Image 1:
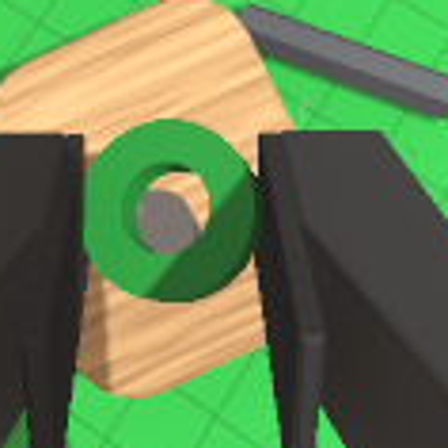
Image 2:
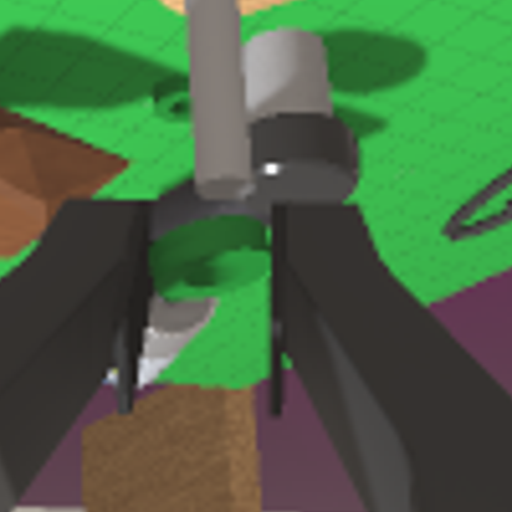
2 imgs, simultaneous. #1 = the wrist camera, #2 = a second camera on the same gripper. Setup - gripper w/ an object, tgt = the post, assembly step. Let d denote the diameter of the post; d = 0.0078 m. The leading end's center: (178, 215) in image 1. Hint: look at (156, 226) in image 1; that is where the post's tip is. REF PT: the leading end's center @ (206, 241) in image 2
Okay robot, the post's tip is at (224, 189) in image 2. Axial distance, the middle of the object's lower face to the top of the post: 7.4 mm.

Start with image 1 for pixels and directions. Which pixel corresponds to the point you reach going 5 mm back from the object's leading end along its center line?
(164, 207)
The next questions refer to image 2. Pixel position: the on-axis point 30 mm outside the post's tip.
(239, 404)
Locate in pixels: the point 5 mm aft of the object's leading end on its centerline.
(215, 275)
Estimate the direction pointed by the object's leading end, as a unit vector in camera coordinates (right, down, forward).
[-0.24, -0.91, 0.35]
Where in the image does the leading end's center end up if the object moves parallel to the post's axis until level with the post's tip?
(203, 190)
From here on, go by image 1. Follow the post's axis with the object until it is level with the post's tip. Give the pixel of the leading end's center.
(184, 224)
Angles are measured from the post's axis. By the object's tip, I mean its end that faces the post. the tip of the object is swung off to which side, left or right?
right
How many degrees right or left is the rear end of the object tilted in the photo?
10° left.
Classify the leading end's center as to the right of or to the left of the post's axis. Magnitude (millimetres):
Right, 2.9 mm
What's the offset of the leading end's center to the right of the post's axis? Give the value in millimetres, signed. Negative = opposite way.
2.9
